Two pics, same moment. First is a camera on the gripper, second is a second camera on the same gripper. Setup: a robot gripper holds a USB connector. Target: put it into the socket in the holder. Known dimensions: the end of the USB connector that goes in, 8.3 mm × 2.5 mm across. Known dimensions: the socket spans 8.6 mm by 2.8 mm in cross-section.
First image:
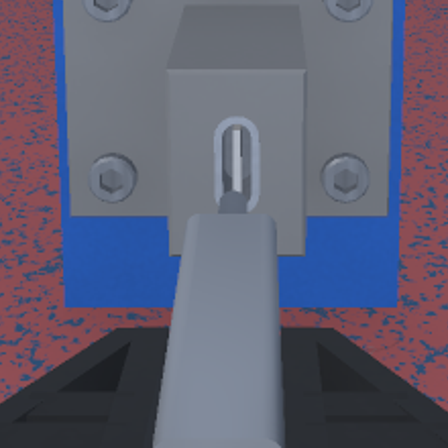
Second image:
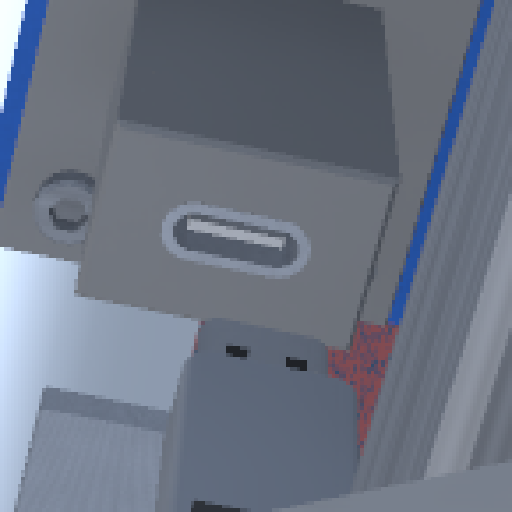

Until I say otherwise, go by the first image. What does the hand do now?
Move the USB connector 2.1 mm nearer to the camera. Then guide it straight in.
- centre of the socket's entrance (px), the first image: (236, 165)
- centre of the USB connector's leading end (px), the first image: (233, 233)
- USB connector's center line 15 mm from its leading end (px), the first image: (228, 318)
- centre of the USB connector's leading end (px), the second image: (263, 343)
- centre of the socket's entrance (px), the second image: (236, 240)
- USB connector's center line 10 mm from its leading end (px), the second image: (258, 447)
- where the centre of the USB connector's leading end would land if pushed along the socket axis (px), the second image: (265, 247)
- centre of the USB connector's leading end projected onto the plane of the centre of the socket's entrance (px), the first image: (236, 185)
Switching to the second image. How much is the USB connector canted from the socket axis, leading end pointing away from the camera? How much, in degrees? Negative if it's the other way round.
0
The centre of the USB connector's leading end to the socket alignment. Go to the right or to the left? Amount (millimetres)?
2.0 mm left
